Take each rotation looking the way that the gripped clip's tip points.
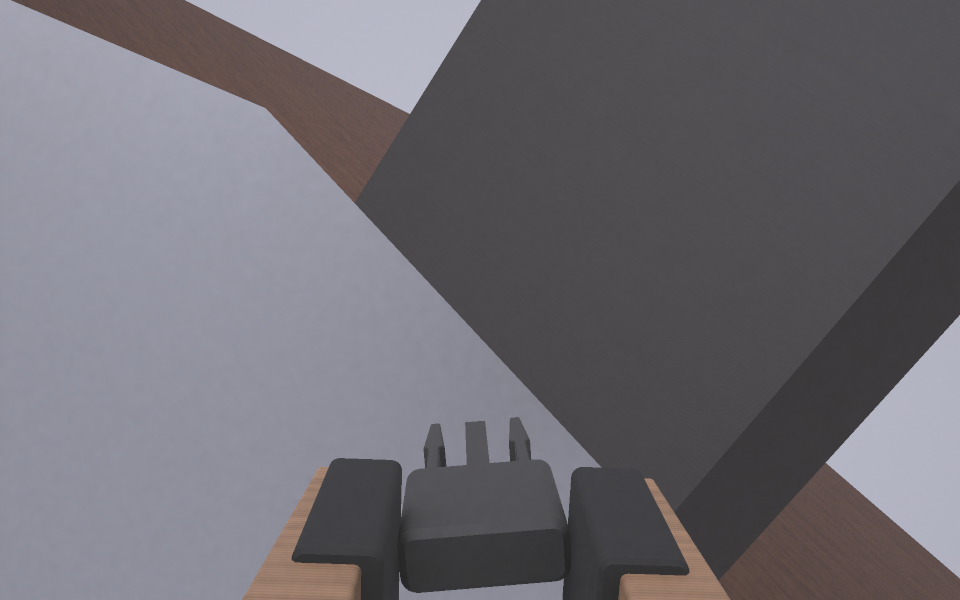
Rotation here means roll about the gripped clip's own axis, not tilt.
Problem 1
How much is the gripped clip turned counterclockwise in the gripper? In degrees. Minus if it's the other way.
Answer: +7
